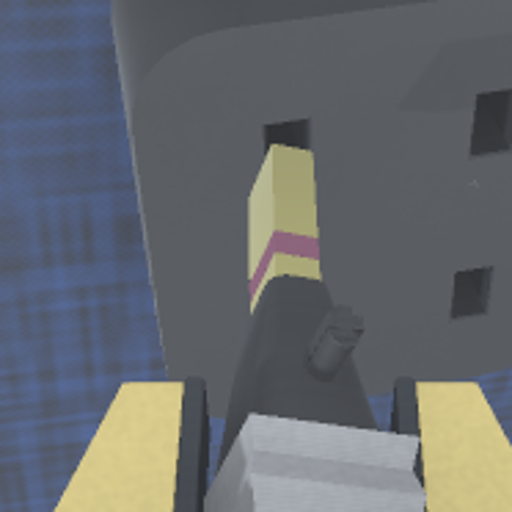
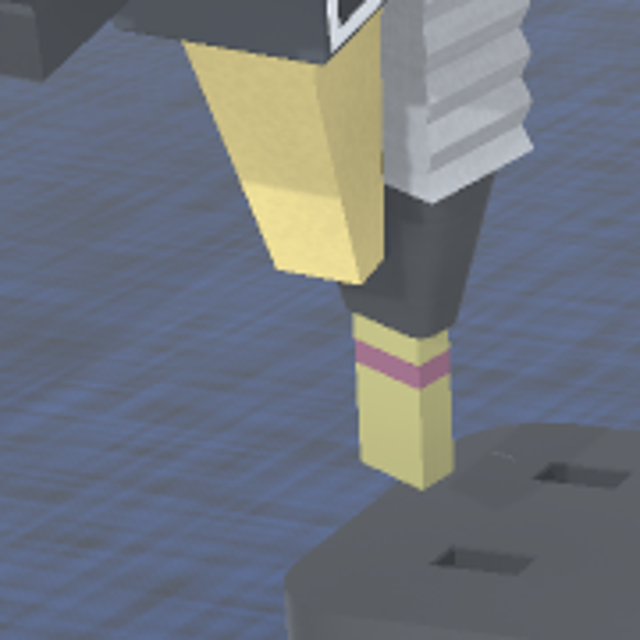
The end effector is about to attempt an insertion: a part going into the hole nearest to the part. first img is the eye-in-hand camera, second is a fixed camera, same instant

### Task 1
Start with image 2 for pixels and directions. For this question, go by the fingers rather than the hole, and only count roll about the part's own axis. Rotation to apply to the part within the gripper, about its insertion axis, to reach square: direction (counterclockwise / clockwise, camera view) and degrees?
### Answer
counterclockwise, 18°
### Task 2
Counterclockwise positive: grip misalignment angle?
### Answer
-18°
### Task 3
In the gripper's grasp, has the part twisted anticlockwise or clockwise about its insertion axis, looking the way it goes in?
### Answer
Clockwise
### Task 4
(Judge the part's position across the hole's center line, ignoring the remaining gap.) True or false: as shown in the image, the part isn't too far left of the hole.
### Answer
False
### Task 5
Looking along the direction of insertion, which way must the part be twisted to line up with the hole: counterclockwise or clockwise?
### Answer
counterclockwise
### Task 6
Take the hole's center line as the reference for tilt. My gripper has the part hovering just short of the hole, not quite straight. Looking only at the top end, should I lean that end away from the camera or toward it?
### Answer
Away from the camera.
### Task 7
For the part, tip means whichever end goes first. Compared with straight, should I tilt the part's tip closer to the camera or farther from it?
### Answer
Closer to the camera.
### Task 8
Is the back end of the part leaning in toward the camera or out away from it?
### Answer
toward
